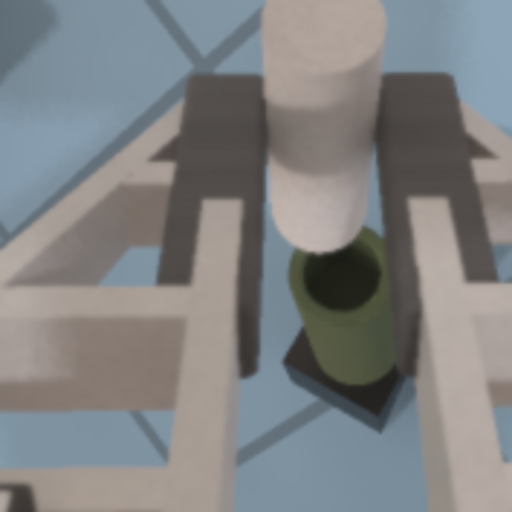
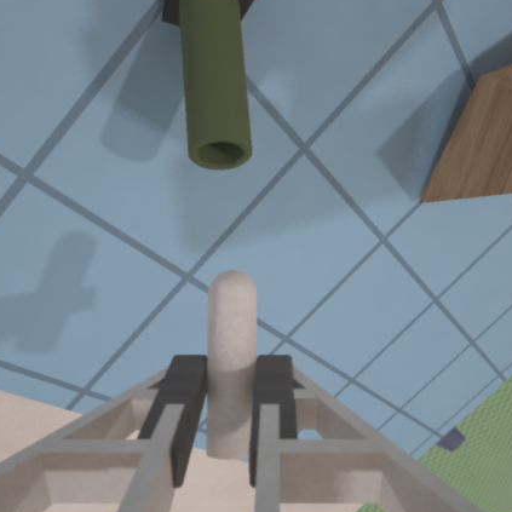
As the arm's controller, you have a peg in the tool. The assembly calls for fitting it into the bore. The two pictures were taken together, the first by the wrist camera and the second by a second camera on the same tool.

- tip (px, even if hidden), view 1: (318, 225)
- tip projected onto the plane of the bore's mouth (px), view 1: (335, 293)
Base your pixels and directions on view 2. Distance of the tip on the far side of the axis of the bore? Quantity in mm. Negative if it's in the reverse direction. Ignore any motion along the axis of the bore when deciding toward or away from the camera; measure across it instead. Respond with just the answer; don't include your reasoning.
-3
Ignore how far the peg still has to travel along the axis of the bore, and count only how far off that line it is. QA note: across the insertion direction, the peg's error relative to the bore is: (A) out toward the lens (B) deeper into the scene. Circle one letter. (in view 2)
A
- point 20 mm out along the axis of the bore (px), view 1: (331, 222)
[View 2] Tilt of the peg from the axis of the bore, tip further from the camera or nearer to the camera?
nearer
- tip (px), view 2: (232, 270)
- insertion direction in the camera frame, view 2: [-0.09, -0.98, 0.19]
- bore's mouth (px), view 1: (342, 272)
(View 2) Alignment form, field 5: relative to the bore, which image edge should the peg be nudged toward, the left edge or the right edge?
Left edge
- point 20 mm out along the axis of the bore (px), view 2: (227, 241)
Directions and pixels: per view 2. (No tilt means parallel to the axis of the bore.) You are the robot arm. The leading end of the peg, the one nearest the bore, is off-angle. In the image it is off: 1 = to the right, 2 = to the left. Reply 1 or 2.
1
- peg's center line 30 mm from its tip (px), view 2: (231, 419)
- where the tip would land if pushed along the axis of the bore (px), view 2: (223, 148)
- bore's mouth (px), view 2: (220, 155)
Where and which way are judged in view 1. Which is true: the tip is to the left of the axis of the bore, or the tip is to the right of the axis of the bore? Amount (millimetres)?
left, 1 mm
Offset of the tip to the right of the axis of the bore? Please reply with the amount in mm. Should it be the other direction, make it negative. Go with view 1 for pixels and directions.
-1
